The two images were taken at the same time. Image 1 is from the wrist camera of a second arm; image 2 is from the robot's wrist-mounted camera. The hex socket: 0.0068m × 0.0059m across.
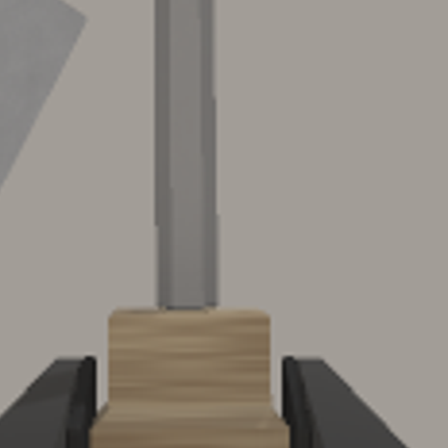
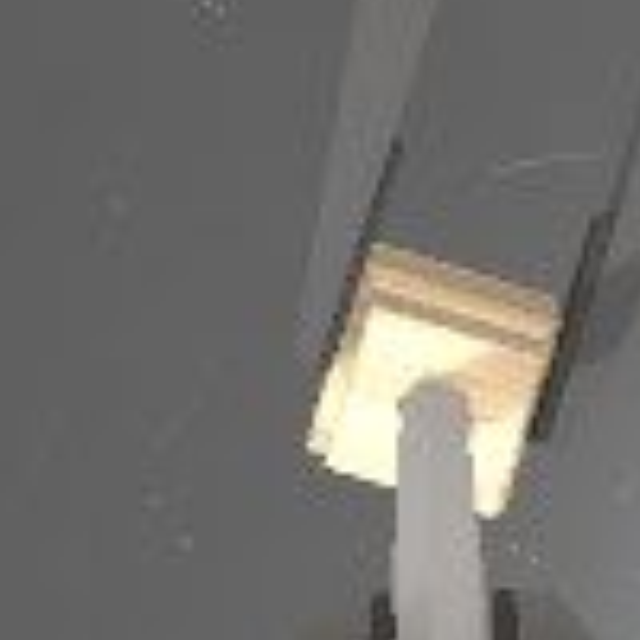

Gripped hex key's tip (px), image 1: [187, 308]
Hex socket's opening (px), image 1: [187, 310]
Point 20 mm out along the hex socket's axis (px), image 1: [186, 107]
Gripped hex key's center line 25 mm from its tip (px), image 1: [184, 56]
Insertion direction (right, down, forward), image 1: [0.01, 0.97, -0.24]
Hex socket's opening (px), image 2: [434, 413]
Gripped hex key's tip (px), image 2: [434, 415]
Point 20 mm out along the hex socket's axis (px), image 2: [435, 475]
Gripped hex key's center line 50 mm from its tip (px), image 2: [440, 600]
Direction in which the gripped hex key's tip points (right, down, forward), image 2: [-0.01, -0.01, 1.00]
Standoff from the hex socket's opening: 0 mm
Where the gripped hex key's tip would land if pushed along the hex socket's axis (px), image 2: [434, 415]
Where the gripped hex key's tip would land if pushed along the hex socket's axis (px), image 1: [187, 310]
